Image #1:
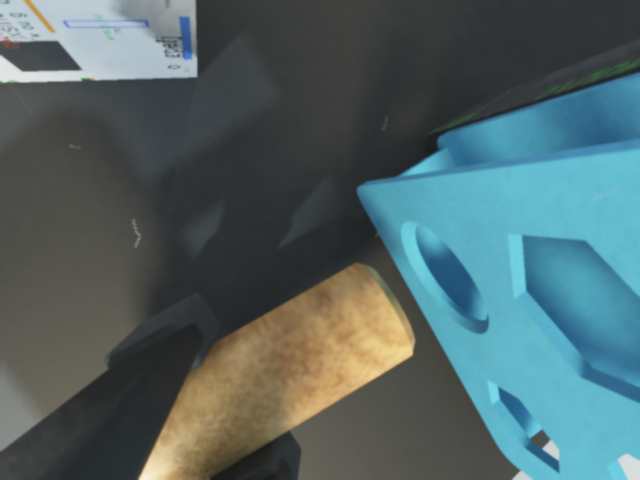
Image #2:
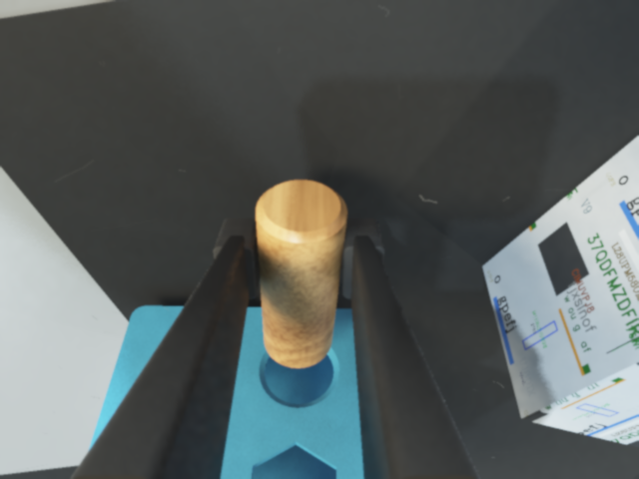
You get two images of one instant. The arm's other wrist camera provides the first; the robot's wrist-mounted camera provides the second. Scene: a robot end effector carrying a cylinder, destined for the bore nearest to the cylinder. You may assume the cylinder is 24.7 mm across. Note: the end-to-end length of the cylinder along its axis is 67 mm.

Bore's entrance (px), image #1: [441, 277]
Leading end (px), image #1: [389, 304]
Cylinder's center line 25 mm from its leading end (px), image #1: [296, 359]
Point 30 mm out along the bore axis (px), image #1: [332, 351]
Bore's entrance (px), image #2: [299, 368]
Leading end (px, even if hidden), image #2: [298, 340]
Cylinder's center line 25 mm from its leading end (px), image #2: [299, 298]
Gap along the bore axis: 13 mm
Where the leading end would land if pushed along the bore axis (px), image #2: [299, 357]
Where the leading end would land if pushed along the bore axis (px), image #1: [432, 275]
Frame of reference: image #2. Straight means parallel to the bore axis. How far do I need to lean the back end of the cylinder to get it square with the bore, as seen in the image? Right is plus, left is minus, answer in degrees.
-3°
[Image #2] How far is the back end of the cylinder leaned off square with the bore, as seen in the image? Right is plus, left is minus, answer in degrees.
3°
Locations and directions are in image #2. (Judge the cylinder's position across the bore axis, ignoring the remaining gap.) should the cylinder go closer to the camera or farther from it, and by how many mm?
closer to the camera, 5 mm
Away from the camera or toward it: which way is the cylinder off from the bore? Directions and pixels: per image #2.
away
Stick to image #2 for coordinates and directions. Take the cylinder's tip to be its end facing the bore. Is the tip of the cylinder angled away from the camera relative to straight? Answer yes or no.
no
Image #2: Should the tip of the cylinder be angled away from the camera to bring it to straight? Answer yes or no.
yes
